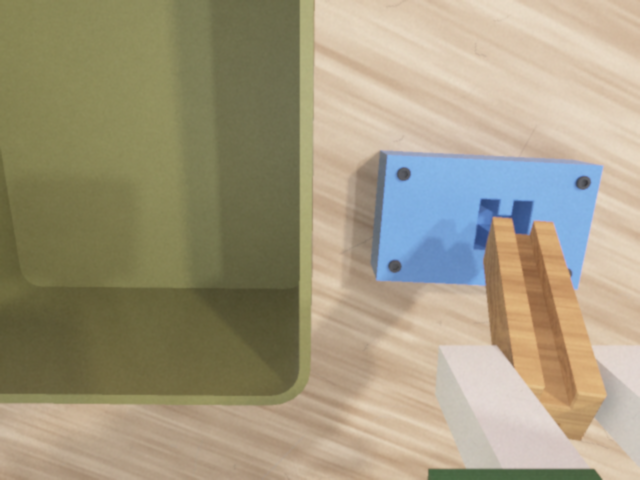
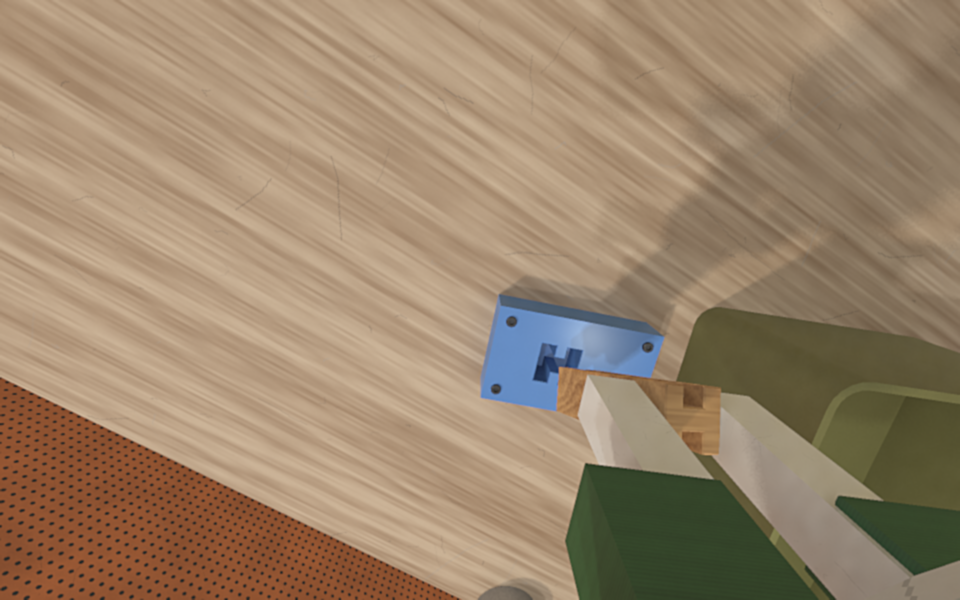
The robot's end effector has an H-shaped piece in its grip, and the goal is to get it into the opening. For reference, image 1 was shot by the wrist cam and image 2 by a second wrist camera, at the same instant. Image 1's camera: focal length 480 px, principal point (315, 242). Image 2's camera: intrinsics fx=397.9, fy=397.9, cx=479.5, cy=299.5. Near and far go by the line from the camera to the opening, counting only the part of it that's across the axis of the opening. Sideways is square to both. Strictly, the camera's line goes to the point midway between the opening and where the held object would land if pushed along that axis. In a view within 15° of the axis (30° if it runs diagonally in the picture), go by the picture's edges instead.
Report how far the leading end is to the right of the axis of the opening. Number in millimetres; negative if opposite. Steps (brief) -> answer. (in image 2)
Leading end at (576, 390), opening at (557, 365)
Gap along the axis ≈ 19.2 mm
Pushed straight in, it lands at (565, 367)
Its miss has a component of 6.8 px to the right
Scale that way ≈ 2.46 px/mm
Offset = 6.8 / 2.46 = 2.8 mm
Answer: 2.8
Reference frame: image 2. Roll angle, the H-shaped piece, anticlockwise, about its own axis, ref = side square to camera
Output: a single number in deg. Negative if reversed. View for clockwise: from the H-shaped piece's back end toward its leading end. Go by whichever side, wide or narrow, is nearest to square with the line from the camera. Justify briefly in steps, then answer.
Across its leading end, its midline runs from (575, 412) to (578, 368)
Square to the camera, that would run from (572, 411) to (581, 369)
So it's rolled about 9° anticlockwise
Answer: 9
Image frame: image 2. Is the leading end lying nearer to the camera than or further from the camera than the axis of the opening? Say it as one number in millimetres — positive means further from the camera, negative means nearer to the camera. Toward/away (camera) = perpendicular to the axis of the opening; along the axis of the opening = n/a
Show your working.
Image 2: leading end at (576, 390), opening at (557, 365)
Image 1: leading end at (516, 241), opening at (503, 225)
Let g be the gap along the axis, d the offset away from image 2's camera, and s the offset to the right in image 2
s ≈ 2.8 mm
In image 2 it looks 10.6 mm out along the axis: 0.46 g + 0.89 d - 0.02 s = 10.6
In image 1 it looks 5.3 mm out along the axis: 0.43 g - 0.82 d - 0.38 s = 5.3
Solving: g = 19.0 mm, d = 2.2 mm
Answer: 2.2
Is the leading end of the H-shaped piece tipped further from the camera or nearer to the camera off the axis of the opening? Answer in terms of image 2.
Further
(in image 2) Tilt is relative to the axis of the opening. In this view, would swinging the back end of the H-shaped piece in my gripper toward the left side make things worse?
No
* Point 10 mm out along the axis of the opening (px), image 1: (515, 233)
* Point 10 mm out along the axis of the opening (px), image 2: (562, 376)
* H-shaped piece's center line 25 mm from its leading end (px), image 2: (617, 400)
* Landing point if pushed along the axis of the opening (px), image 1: (492, 225)
